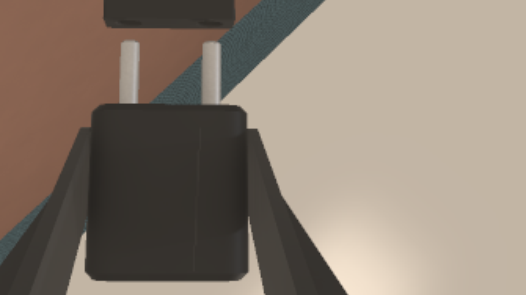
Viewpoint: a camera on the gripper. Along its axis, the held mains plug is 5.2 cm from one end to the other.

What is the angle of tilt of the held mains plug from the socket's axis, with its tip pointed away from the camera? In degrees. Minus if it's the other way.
0

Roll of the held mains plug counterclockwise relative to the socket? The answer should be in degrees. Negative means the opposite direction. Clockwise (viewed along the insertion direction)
0

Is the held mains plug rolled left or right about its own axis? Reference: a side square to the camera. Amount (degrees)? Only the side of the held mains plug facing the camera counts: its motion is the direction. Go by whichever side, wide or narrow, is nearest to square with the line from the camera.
0 degrees
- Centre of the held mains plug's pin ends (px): [171, 41]
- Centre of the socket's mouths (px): [169, 23]
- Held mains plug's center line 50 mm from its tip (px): [167, 268]
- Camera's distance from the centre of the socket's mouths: 18.3 cm
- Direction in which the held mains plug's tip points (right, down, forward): [0.00, -0.96, 0.26]
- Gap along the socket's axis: 4.3 mm
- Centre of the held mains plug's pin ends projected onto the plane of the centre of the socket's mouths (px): [171, 23]
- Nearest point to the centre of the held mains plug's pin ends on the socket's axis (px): [169, 41]
